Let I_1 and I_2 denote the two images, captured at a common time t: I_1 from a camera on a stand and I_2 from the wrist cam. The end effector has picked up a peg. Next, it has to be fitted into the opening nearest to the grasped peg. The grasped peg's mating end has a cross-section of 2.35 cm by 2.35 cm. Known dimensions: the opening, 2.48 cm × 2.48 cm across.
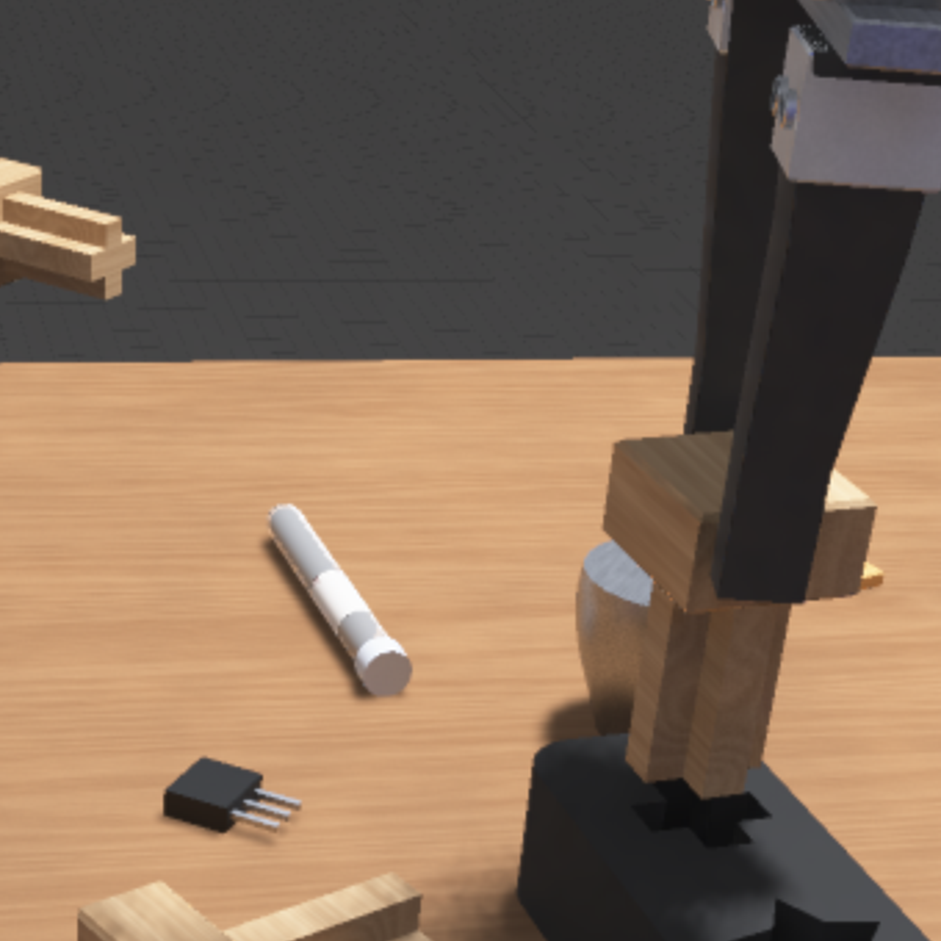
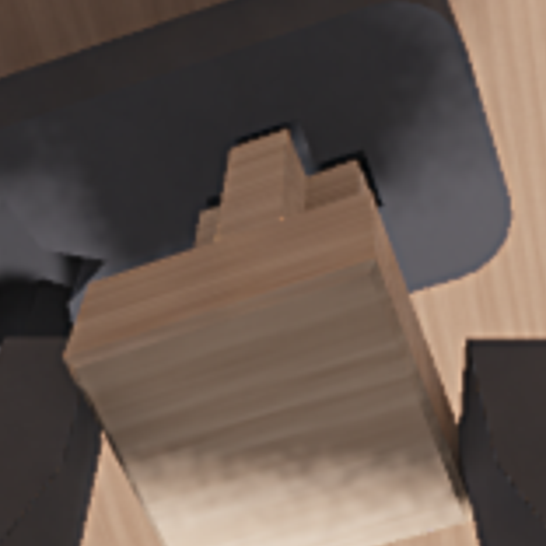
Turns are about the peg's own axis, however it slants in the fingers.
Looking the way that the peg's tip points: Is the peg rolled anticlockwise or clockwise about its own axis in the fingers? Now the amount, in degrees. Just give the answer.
21° anticlockwise
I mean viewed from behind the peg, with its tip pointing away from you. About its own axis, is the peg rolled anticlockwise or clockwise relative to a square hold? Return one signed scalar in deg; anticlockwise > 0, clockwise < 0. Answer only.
21
